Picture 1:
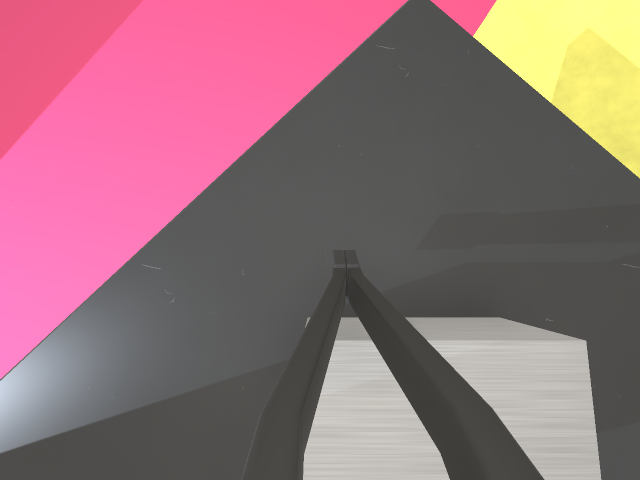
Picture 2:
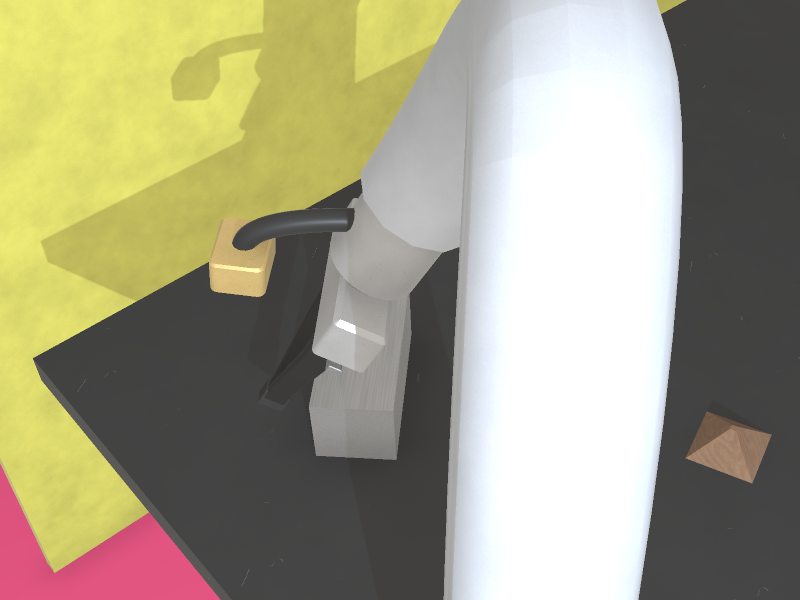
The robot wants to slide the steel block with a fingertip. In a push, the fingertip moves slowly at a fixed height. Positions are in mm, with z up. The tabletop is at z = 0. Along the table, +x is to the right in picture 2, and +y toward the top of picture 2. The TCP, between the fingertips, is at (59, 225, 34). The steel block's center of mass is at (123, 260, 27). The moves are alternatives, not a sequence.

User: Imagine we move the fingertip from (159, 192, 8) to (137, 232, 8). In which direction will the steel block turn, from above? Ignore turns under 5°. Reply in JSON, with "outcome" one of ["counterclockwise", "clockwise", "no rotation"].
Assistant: {"outcome": "clockwise"}

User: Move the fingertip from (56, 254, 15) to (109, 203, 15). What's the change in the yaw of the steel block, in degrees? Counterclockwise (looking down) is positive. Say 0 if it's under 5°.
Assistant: 36

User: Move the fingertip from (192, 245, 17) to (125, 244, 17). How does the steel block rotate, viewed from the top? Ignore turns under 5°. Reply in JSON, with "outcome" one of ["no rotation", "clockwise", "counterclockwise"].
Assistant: {"outcome": "clockwise"}
